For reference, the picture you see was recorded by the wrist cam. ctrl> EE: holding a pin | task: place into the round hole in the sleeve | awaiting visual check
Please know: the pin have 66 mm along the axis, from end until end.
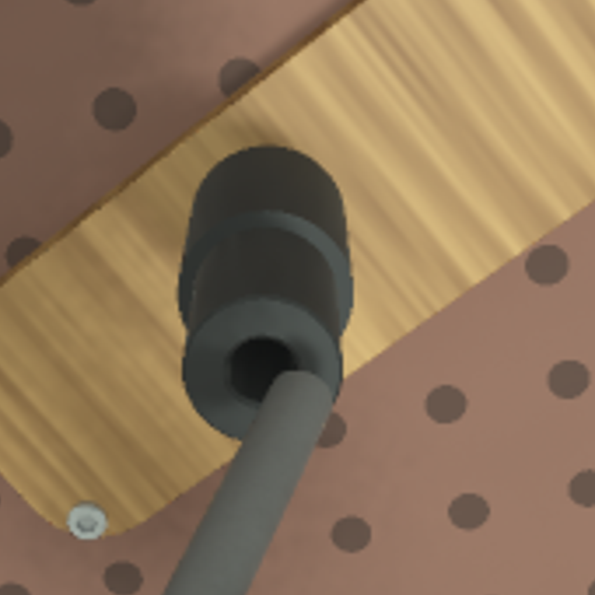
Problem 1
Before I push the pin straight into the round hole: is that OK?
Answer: Not yet. Swing the pin's tail end 16 degrees to the right and 12 degrees nearer to the camera, pivoting on its leading end. Shift the pin 4.4 mm to the left. Then slide it straight in.
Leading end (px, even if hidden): [304, 392]
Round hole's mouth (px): [262, 372]
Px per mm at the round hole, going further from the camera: 8.7
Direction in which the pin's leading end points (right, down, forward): [0.33, -0.51, 0.79]
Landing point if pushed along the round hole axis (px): [303, 372]
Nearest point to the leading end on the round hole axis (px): [261, 392]
